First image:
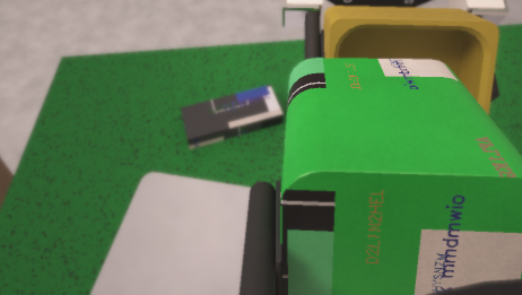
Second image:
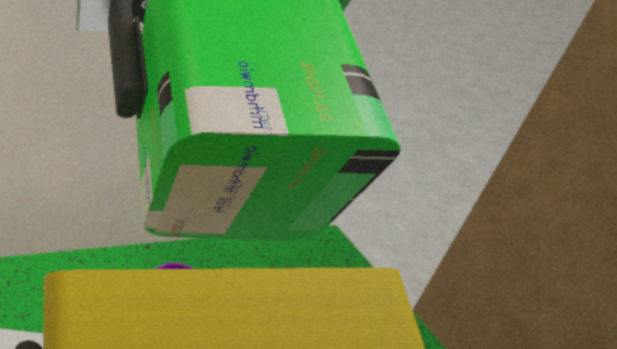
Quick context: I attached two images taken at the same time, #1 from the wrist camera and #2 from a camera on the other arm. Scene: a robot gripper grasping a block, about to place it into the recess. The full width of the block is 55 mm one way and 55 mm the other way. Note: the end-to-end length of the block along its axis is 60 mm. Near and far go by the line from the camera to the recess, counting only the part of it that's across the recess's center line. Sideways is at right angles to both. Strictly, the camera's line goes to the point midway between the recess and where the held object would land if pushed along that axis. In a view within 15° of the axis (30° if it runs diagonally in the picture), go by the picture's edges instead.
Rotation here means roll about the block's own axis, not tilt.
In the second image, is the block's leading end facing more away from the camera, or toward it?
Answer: toward
